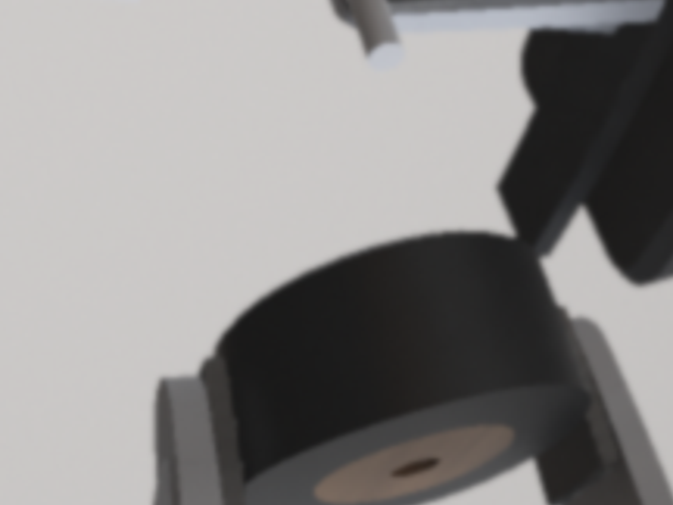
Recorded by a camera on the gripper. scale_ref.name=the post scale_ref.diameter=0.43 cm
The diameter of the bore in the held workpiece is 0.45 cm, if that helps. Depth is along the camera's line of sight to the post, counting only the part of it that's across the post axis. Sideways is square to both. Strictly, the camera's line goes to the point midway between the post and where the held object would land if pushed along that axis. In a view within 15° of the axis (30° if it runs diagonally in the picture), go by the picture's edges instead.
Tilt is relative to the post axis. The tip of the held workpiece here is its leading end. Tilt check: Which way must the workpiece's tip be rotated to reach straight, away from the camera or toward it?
The tip must be rotated 2° away from the camera.

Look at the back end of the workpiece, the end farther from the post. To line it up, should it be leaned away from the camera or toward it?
Toward it

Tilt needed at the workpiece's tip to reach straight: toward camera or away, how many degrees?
Away, 2°

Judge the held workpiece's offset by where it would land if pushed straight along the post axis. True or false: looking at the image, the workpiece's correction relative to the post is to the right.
True

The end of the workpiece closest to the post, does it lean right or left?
It leans left.

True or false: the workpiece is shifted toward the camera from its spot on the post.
False

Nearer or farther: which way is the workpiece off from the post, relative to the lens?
Farther
